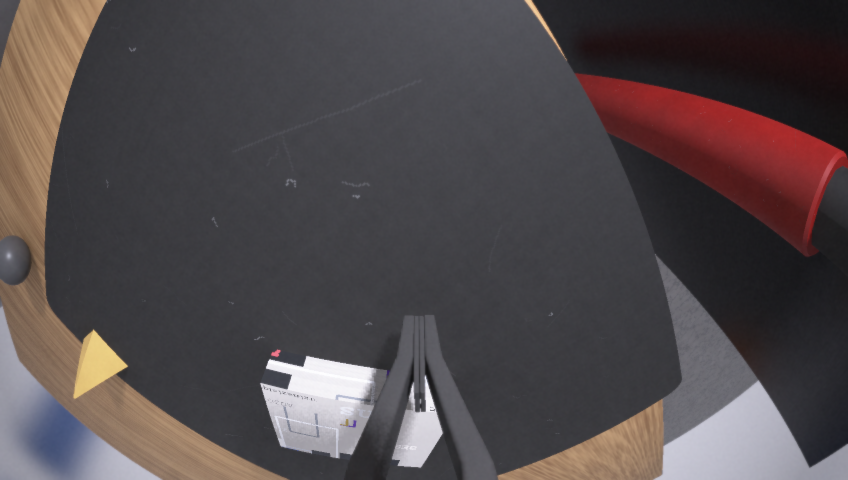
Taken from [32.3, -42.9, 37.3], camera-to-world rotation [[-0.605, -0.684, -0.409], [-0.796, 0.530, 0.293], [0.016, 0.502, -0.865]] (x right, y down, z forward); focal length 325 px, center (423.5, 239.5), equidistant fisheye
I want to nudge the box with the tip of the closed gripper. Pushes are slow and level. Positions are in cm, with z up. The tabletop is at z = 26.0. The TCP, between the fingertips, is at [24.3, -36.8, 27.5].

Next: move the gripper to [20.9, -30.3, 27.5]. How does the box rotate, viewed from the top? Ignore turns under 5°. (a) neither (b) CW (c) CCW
a

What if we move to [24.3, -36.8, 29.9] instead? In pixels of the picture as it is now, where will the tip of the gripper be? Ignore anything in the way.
[419, 372]

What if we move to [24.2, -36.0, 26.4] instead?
[405, 319]
